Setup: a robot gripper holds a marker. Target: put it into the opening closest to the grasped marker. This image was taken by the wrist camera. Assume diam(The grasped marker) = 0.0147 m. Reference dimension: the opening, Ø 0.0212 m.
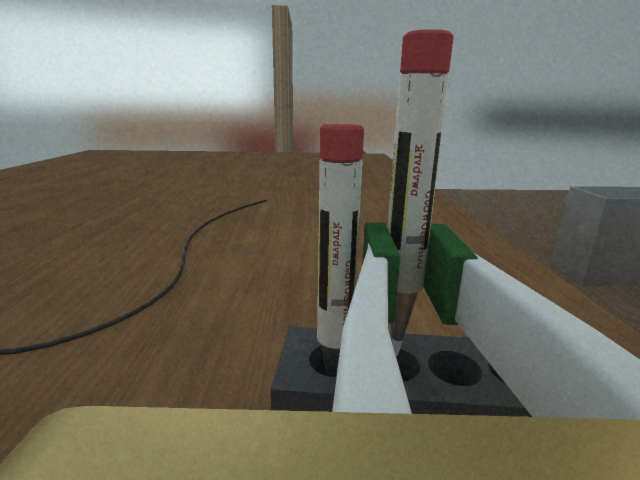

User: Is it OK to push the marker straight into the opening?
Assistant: Yes. It's lined up and straight, so slide it straight in.
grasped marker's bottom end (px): [395, 354]
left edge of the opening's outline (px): [368, 358]
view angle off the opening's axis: 51.8 deg
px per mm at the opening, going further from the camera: 1.6
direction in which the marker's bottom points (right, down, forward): [-0.02, 0.94, 0.33]
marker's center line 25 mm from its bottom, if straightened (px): [401, 300]
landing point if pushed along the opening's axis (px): [394, 366]
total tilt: 0.0 deg
